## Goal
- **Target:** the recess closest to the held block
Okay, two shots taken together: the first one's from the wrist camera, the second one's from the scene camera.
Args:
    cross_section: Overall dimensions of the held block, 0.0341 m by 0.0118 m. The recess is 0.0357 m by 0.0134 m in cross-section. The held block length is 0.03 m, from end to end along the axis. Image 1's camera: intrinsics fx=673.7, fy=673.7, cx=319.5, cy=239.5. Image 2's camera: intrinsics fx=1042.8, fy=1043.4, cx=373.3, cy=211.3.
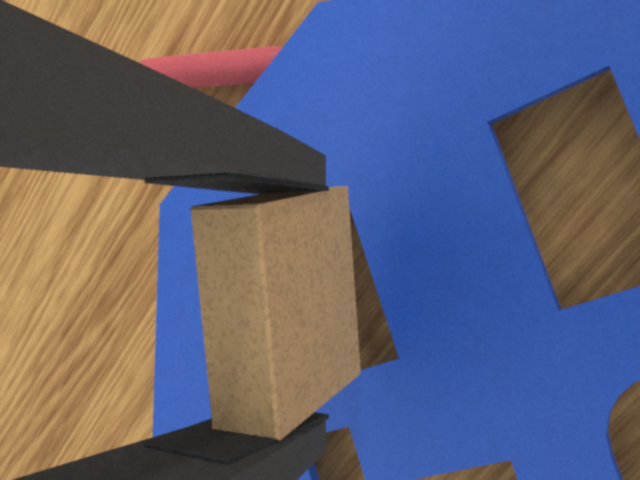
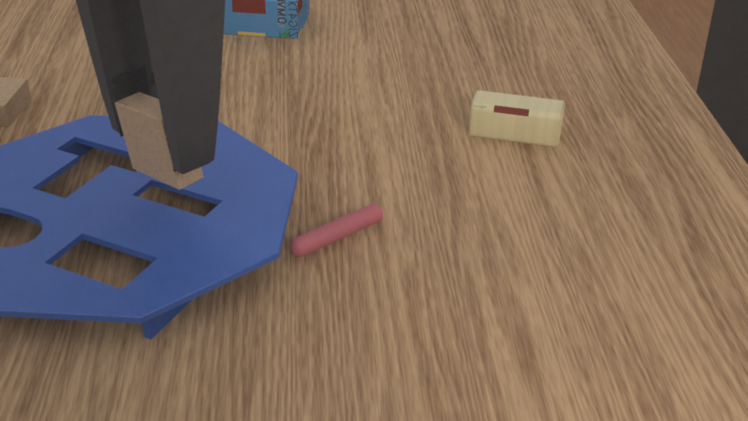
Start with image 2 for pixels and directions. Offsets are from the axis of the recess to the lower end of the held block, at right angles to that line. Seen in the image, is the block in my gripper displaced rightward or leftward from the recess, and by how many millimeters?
Leftward, 2.7 mm
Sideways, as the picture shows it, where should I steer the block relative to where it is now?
Further right
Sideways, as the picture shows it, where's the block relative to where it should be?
Too far left
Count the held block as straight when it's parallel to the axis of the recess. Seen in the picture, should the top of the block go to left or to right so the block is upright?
right
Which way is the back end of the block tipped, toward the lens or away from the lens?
Away from the lens
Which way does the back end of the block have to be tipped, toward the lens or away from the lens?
Toward the lens
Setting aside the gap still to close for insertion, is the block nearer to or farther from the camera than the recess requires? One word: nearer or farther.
nearer
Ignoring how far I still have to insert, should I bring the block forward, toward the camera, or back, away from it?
I should bring it back.
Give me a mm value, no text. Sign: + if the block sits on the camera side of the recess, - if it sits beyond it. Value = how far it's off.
3.1
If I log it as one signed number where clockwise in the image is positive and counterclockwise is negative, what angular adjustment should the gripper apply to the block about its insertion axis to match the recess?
-20.2°
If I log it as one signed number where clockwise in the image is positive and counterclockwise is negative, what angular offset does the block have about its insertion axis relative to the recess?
20.2°
